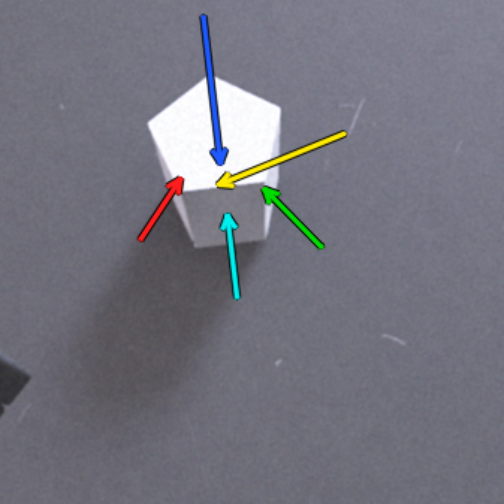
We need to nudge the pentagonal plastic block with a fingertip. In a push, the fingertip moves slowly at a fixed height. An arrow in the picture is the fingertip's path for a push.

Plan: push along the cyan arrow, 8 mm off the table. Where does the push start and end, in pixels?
From (237, 297) to (227, 215)

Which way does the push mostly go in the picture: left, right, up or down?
up

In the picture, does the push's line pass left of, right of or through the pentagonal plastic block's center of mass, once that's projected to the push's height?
Through it

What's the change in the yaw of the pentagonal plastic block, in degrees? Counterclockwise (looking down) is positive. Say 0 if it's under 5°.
0
